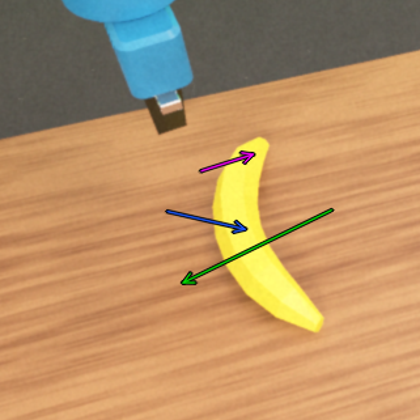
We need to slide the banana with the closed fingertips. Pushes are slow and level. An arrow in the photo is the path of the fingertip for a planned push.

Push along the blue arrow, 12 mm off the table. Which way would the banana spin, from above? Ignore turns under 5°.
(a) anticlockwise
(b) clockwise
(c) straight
c
